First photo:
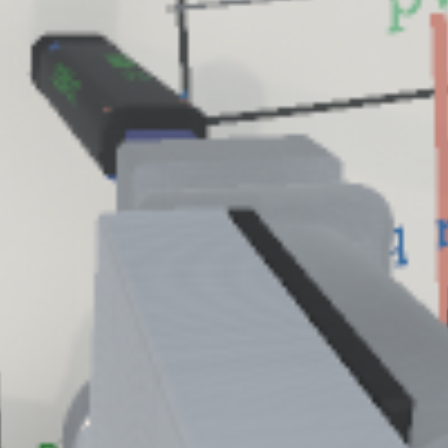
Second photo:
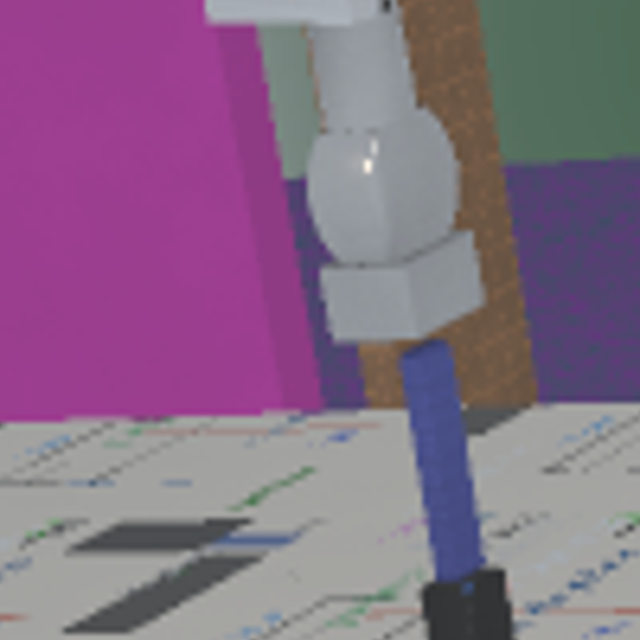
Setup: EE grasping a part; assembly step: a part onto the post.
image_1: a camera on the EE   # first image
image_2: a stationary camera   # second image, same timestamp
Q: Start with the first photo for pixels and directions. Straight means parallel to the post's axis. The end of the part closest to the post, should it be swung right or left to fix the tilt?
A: It should be swung left.
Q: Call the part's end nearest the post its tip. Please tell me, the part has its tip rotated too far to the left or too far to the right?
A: Too far to the right.
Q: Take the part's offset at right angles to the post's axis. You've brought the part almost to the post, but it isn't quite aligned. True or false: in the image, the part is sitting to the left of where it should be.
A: True
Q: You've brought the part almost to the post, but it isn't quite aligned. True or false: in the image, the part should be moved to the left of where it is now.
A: False
